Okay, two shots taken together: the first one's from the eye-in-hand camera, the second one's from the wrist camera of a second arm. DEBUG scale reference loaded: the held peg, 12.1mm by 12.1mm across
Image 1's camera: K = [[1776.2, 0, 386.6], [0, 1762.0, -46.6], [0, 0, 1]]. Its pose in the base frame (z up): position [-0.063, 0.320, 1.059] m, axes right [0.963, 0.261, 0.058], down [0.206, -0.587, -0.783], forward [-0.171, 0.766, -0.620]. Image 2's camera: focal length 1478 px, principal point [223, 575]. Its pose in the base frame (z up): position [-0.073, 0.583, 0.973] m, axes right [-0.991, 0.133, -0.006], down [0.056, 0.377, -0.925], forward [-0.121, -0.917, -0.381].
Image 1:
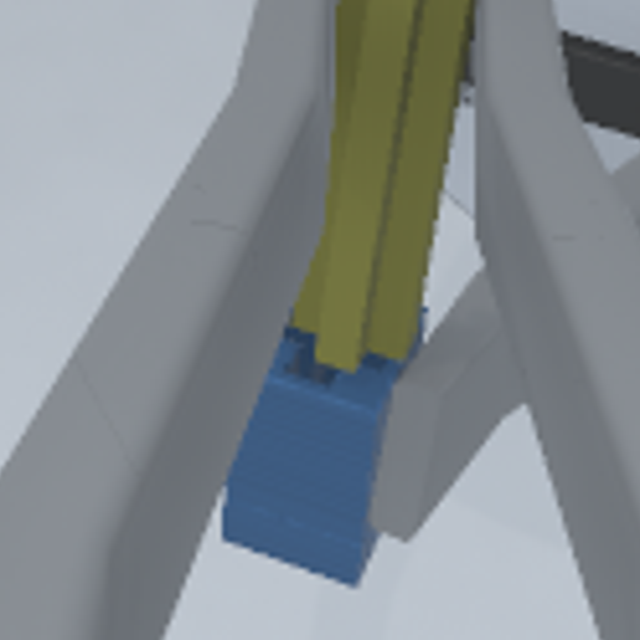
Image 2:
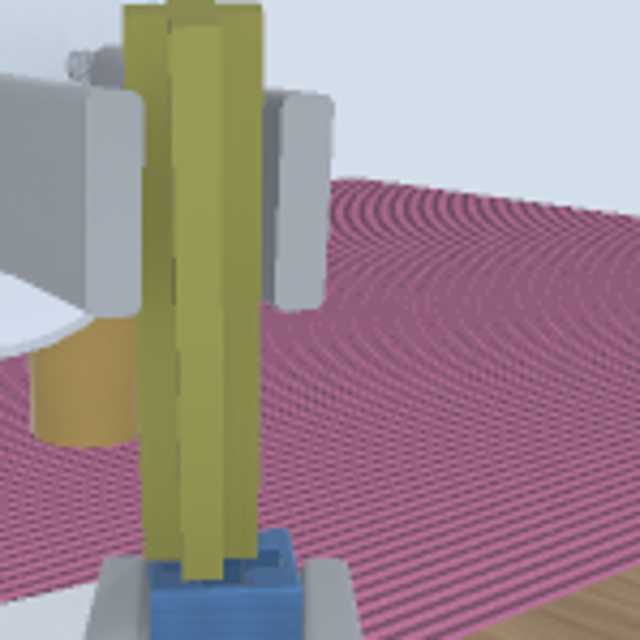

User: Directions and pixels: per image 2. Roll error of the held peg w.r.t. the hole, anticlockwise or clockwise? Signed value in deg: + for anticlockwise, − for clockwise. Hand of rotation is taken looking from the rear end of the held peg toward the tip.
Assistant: 1
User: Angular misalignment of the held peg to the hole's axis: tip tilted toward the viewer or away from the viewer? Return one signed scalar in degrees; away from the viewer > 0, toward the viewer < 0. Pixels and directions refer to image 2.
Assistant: 9
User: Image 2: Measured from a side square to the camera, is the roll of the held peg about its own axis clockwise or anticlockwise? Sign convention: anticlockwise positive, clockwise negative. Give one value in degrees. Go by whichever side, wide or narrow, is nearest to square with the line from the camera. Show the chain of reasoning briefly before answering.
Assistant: Across its tip, its midline runs from [143, 550] to [256, 546]
Square to the camera, that would run from [143, 549] to [256, 547]
So it's rolled about 2° anticlockwise
=> 2
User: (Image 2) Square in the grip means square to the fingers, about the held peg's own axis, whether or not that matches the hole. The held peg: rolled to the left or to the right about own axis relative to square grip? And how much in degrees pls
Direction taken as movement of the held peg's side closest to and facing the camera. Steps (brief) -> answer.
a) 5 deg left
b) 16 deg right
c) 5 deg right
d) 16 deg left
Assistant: Across its tip, its midline runs from [143, 550] to [256, 546]
Square in the fingers, that would run from [146, 559] to [252, 537]
So it's rolled about 16° to the left
=> d
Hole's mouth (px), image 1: [330, 334]
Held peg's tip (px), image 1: [353, 331]
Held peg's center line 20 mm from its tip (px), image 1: [379, 172]
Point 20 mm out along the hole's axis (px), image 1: [343, 194]
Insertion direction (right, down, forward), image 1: [-0.08, 0.81, 0.58]
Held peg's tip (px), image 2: [200, 548]
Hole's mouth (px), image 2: [222, 558]
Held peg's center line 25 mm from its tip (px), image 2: [196, 335]
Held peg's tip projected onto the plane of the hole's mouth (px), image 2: [200, 559]
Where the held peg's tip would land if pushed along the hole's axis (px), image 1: [352, 340]
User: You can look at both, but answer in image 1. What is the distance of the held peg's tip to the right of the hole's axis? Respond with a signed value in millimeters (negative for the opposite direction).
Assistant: 2.3
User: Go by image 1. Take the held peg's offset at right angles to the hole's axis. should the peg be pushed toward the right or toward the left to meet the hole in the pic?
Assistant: toward the left
